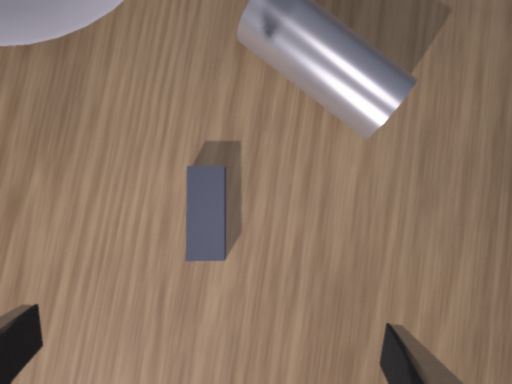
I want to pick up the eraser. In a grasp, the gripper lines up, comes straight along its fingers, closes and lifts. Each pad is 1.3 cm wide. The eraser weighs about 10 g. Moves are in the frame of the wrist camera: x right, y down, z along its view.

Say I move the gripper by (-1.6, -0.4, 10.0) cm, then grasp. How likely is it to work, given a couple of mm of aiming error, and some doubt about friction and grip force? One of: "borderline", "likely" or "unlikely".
likely
